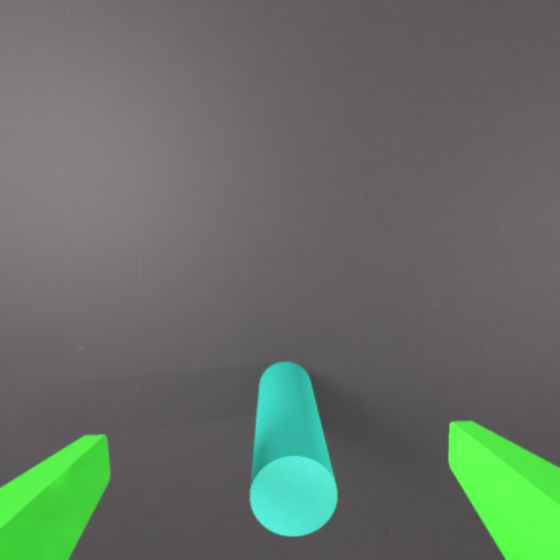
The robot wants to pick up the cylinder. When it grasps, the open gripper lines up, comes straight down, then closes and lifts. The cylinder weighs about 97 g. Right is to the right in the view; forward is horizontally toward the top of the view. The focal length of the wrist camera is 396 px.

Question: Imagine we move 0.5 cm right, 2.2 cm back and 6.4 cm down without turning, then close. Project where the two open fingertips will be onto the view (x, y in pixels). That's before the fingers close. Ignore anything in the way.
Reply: (177, 421) and (397, 413)

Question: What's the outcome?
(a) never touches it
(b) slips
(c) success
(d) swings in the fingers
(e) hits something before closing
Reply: c

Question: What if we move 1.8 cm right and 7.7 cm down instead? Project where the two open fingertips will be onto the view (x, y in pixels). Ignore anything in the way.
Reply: (208, 367) and (417, 360)

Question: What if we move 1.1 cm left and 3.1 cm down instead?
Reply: (113, 410) and (387, 400)

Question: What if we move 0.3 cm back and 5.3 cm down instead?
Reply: (158, 393) and (396, 384)
